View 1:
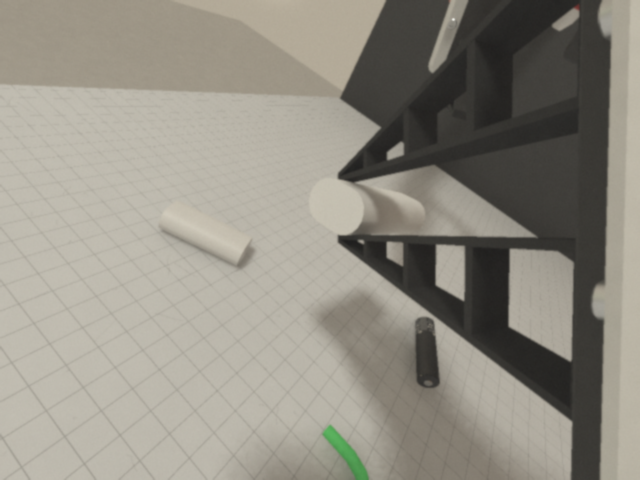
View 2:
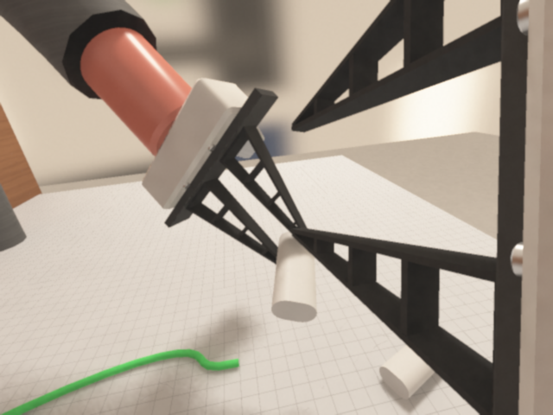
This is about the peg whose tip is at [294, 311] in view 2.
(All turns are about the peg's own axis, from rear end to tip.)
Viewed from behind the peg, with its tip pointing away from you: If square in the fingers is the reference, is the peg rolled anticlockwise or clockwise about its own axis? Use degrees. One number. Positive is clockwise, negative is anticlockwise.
+28

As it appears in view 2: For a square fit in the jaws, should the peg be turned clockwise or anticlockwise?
clockwise

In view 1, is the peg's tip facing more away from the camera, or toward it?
away

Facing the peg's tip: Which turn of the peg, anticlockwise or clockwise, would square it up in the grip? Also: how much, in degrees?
clockwise, 28 deg

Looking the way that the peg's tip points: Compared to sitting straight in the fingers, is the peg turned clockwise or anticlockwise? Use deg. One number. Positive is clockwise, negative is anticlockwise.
+28
